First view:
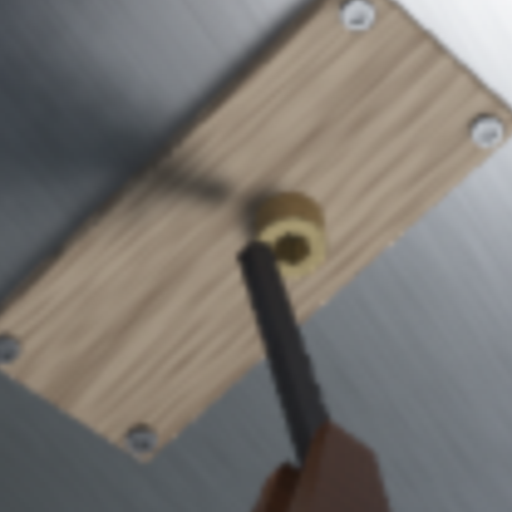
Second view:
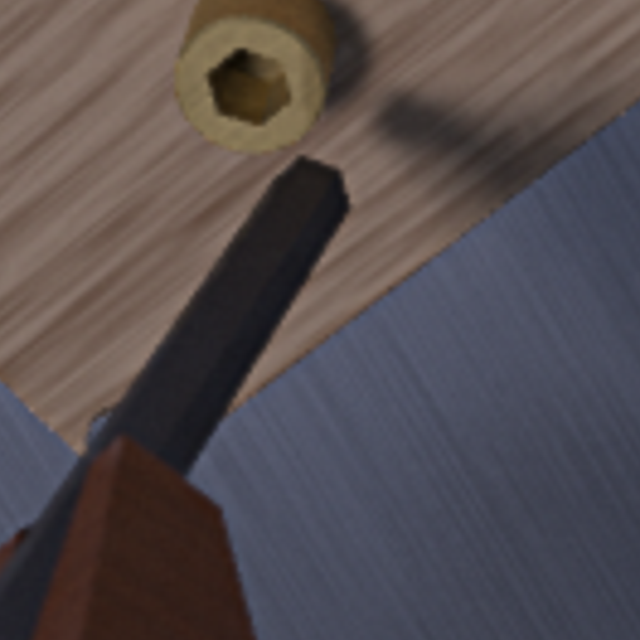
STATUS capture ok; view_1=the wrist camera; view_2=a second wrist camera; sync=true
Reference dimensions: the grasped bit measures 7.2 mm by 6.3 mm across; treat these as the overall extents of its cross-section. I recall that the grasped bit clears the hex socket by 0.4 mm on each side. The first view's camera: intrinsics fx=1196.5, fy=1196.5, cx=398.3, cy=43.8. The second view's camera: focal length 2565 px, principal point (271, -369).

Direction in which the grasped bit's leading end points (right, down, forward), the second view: [0.29, -0.22, 0.93]
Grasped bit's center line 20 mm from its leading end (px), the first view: (278, 326)
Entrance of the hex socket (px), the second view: (249, 87)
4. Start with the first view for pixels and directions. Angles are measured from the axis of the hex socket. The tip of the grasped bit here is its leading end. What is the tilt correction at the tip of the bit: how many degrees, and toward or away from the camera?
4° away from the camera
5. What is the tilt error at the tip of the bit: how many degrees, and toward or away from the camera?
4° toward the camera
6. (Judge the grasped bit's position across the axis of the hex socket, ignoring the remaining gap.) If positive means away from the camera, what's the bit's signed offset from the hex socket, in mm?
-5.0 mm
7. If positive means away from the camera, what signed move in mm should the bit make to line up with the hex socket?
+5.0 mm
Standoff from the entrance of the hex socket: 8.5 mm
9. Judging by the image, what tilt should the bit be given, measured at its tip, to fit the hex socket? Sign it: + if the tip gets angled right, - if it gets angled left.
11°
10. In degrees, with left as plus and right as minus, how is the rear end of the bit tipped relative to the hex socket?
-11°
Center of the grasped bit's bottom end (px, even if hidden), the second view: (313, 191)
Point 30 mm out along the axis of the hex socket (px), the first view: (297, 348)
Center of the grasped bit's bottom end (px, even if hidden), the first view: (255, 254)
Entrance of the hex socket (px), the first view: (291, 249)
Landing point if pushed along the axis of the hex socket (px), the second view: (323, 142)
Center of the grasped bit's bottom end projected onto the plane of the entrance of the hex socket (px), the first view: (254, 228)
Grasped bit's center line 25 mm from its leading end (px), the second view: (223, 329)
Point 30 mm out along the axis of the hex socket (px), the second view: (201, 271)
